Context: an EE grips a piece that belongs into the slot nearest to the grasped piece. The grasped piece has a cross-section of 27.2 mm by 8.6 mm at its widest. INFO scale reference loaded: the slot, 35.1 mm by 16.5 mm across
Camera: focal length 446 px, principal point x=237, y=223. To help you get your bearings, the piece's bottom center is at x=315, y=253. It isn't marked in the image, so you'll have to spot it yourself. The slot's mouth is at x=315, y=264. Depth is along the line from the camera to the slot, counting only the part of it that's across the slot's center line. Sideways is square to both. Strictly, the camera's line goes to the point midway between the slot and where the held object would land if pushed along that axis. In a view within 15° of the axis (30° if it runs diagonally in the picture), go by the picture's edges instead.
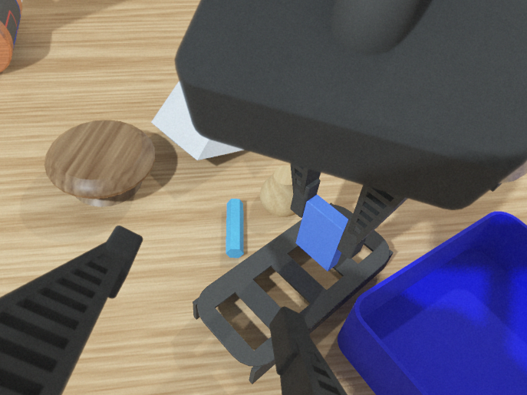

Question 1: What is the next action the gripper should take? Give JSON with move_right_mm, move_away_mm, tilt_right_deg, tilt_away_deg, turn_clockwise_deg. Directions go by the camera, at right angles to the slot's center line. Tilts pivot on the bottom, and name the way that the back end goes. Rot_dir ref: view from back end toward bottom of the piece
{"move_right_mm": 1.6, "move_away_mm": 0.1, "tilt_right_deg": 0, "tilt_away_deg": 0, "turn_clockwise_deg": 0}

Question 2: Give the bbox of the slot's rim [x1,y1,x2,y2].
[286, 240, 343, 290]

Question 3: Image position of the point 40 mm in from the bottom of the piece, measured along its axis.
x=329, y=213

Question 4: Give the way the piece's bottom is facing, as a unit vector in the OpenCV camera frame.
[-0.05, 0.61, 0.79]

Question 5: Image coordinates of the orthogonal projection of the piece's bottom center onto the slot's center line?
x=318, y=254

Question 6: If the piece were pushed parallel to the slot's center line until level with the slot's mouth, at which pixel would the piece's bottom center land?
x=312, y=263
